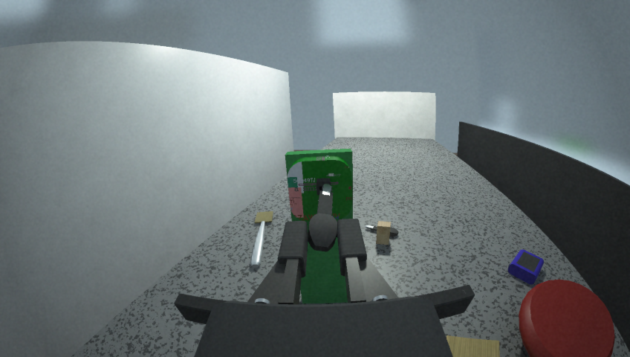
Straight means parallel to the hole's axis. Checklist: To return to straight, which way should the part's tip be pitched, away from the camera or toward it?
The tip should be pitched 15° away from the camera.
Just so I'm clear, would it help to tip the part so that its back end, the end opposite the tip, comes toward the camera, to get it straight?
Yes
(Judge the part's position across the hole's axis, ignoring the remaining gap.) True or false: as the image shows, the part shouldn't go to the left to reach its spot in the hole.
False
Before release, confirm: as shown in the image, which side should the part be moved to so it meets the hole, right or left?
Left
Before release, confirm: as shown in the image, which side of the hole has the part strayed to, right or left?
Right
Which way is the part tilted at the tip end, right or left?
Right
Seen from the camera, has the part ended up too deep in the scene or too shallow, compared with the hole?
Too shallow
